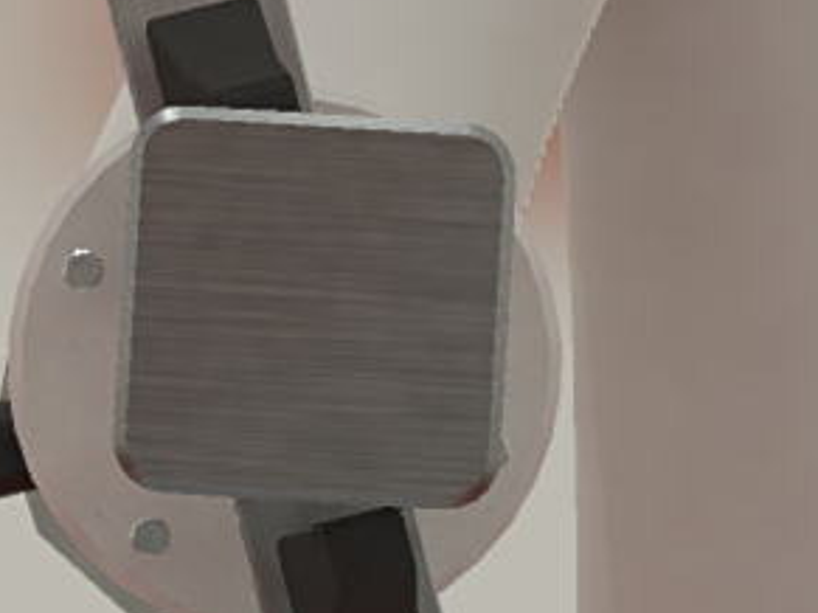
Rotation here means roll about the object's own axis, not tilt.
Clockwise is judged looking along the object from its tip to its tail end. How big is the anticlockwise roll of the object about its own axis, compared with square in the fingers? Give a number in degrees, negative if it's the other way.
-18

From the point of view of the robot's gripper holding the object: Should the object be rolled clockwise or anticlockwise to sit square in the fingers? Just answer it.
Clockwise

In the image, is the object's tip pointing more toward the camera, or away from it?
Toward

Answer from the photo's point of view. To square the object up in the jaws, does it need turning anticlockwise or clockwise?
Anticlockwise
